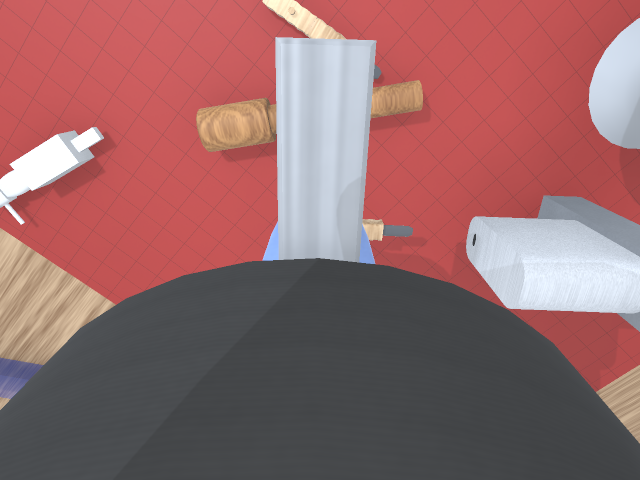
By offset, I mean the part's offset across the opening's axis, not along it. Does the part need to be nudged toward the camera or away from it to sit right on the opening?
Toward it
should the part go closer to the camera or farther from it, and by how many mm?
closer to the camera, 1.5 mm
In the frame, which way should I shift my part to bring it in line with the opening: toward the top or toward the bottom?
bottom
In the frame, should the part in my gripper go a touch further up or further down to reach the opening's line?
down
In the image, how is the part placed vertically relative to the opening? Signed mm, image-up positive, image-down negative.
+2.2 mm
